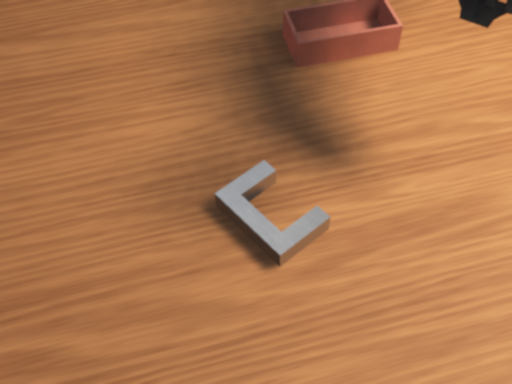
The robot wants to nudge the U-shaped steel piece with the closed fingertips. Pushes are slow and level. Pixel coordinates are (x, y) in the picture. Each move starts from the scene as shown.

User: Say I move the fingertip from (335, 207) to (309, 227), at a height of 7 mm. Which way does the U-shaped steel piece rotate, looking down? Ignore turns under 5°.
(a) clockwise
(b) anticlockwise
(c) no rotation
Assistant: a

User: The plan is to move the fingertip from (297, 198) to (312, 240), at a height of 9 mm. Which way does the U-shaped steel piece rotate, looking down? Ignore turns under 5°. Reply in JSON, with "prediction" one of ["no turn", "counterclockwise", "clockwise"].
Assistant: {"prediction": "clockwise"}

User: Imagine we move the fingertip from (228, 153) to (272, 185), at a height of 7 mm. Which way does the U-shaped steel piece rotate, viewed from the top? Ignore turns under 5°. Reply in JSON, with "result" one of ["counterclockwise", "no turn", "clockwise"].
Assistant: {"result": "clockwise"}
